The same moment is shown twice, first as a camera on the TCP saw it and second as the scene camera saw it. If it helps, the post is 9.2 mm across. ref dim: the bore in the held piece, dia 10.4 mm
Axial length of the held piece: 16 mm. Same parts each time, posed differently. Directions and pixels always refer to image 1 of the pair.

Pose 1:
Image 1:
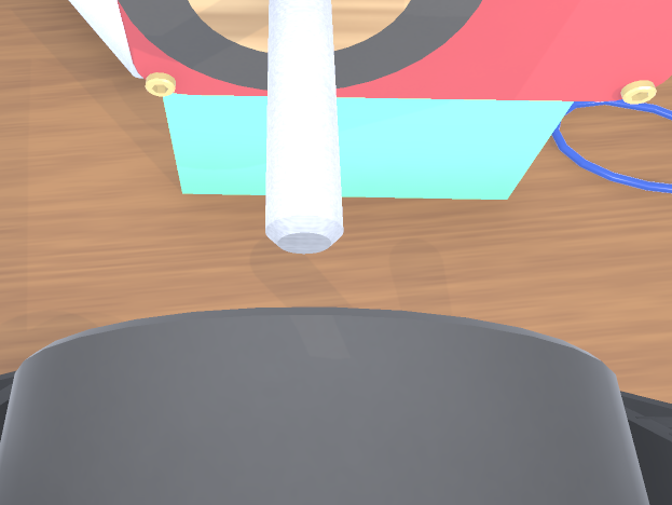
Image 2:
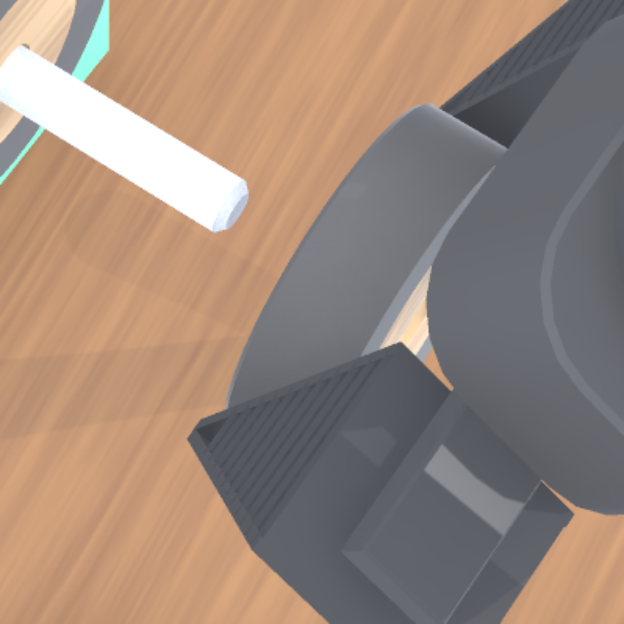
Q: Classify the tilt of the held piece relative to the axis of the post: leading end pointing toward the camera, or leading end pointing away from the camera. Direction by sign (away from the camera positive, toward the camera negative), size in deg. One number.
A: 0

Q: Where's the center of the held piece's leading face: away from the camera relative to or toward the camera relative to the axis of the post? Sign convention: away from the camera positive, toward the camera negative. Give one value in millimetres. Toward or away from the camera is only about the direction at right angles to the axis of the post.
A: 0.0
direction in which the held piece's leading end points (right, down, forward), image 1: [0.02, -0.83, 0.55]

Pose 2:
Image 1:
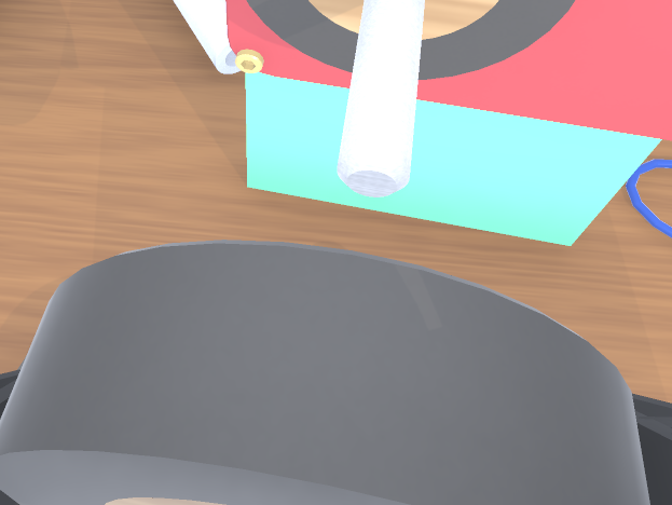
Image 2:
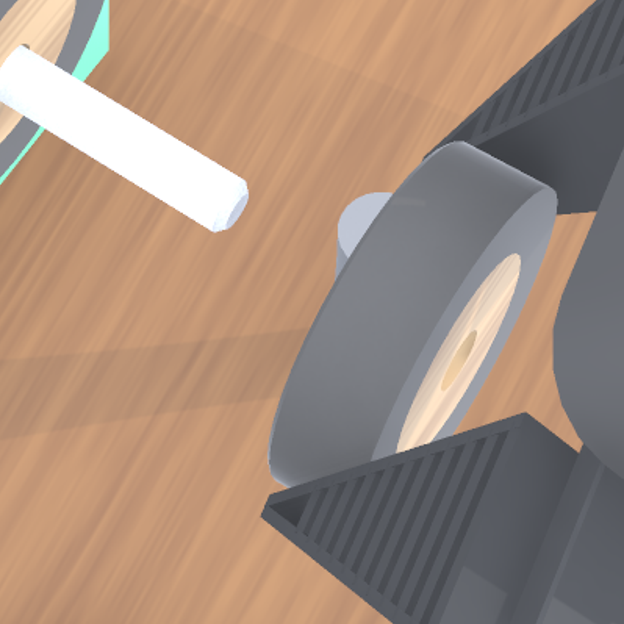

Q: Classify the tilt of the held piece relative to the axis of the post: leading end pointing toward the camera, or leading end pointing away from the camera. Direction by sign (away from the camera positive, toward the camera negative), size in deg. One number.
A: 3

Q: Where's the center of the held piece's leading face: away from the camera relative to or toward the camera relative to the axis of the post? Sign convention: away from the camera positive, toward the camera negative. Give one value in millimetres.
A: -0.5
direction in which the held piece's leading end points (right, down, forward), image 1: [0.19, -0.75, 0.63]

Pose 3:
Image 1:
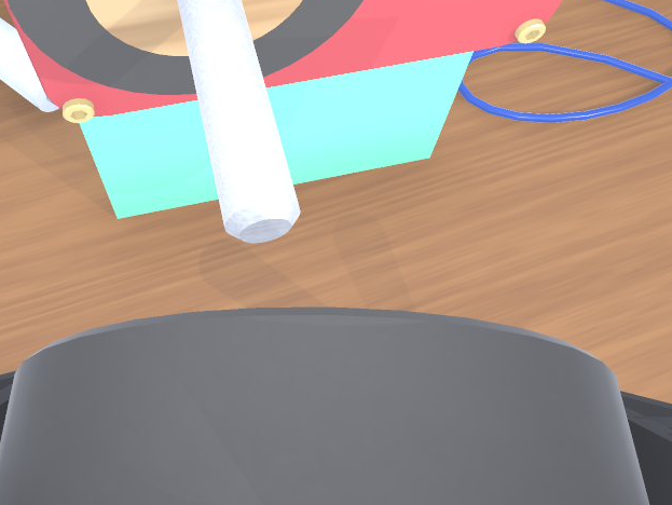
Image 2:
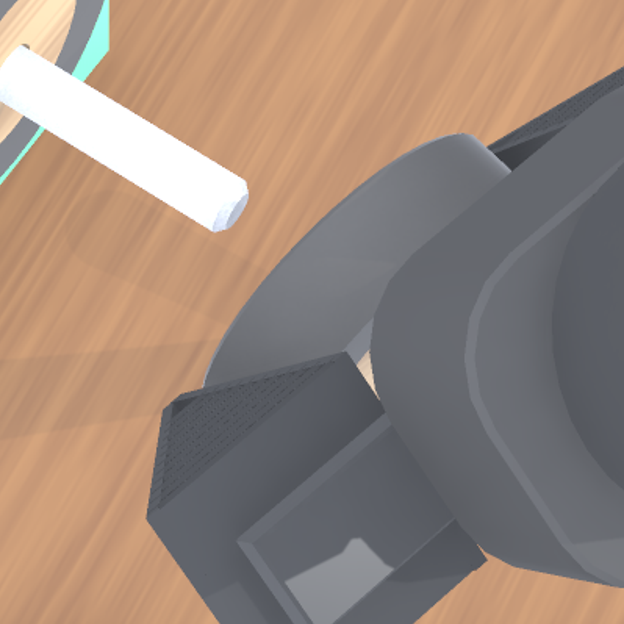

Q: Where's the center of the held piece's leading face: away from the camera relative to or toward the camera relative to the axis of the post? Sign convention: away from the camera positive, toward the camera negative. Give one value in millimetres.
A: 0.6
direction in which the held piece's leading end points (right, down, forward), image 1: [0.02, -0.83, 0.55]

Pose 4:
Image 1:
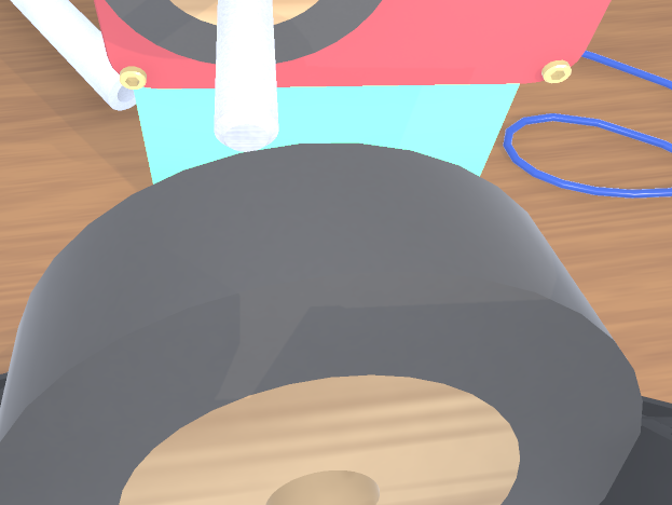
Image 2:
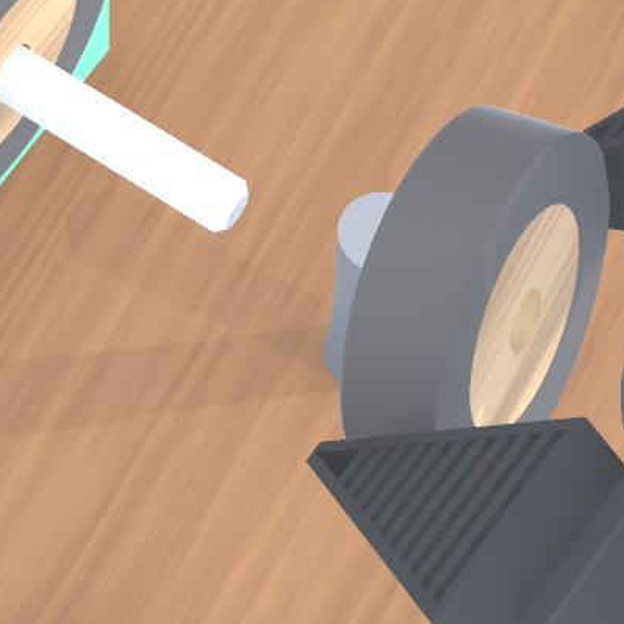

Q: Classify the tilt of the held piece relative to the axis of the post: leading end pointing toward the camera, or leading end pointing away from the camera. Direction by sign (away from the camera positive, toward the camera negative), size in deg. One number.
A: 16

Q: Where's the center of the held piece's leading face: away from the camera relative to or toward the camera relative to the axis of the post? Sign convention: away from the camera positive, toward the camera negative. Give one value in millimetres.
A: -1.3
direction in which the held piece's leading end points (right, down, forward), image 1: [-0.11, -0.54, 0.83]

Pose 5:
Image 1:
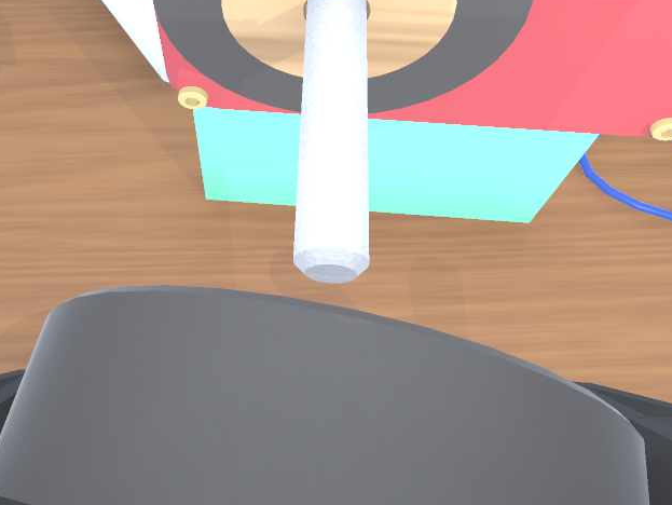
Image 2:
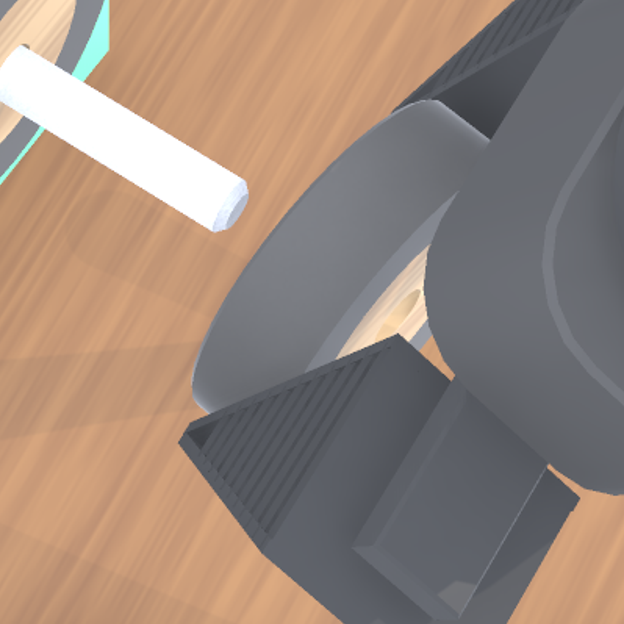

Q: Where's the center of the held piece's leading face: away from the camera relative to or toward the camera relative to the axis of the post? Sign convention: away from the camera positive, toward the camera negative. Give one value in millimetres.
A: -4.6
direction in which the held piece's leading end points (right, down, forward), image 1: [0.22, -0.81, 0.54]
